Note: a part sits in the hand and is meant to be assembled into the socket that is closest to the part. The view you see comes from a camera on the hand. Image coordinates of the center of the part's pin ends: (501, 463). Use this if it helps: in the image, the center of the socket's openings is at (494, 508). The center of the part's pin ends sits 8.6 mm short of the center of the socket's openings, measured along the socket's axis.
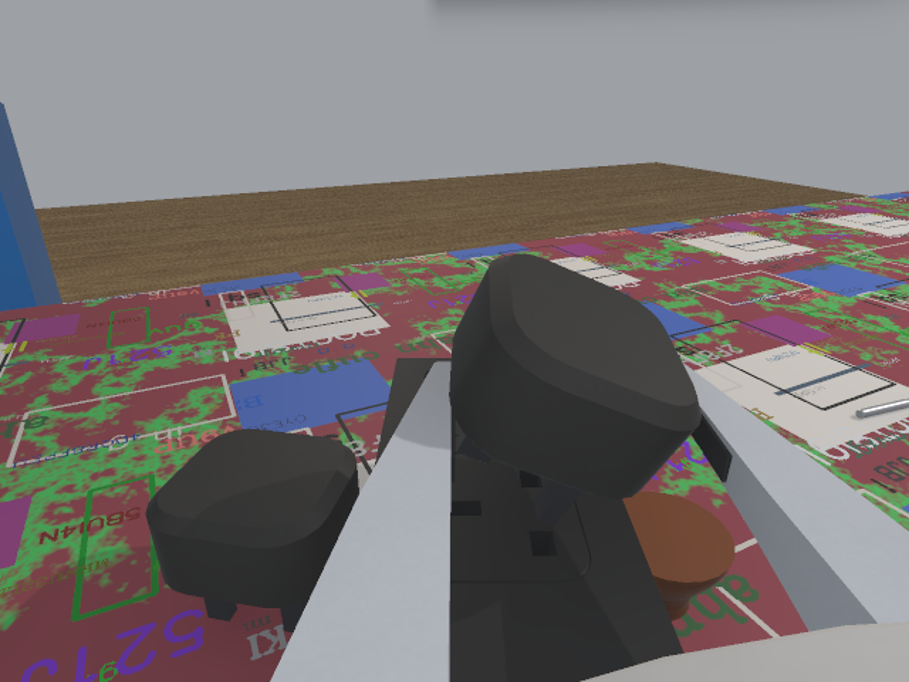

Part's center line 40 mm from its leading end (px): (591, 329)
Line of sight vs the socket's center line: 49.8°
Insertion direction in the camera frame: [0.00, 0.91, 0.41]
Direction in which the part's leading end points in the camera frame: [-0.40, 0.76, 0.52]
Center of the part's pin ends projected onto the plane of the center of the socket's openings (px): (500, 493)
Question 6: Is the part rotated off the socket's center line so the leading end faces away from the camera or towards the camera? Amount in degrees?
Away, 7.7°
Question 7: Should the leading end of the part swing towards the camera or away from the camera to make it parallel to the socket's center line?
Towards
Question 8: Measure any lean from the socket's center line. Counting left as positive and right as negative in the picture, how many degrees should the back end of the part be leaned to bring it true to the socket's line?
24.3°
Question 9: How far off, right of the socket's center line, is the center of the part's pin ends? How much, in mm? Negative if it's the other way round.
1
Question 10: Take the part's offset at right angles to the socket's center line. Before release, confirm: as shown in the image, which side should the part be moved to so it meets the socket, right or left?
Left
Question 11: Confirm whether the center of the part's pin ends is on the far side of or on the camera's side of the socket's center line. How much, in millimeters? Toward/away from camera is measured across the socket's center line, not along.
Far side, 5 mm
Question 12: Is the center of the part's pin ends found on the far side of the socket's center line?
Yes
